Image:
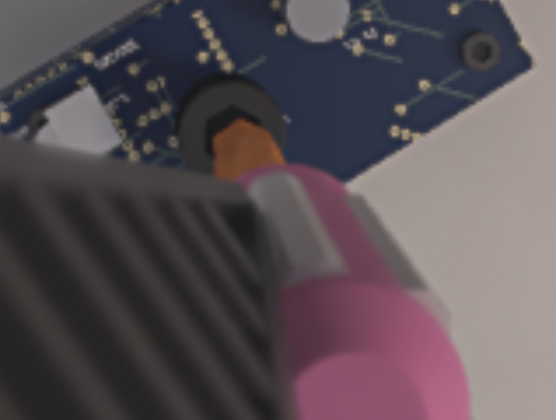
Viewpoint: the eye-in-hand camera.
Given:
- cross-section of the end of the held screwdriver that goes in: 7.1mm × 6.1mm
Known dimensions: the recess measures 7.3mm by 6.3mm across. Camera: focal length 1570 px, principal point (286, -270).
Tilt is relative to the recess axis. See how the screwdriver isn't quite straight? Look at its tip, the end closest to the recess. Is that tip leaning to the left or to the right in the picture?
Right

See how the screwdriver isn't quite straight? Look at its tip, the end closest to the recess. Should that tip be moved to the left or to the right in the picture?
Left

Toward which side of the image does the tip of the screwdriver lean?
Right

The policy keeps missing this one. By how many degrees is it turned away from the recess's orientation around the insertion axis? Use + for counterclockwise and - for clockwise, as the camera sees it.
5°
